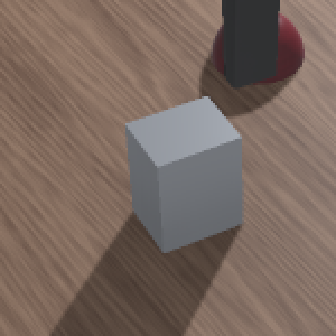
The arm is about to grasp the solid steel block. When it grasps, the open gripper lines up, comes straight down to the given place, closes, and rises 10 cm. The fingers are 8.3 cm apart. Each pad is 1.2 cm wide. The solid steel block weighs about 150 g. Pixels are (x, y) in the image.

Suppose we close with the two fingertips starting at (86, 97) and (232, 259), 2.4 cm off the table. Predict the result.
It's held firmly, and lifts cleanly.
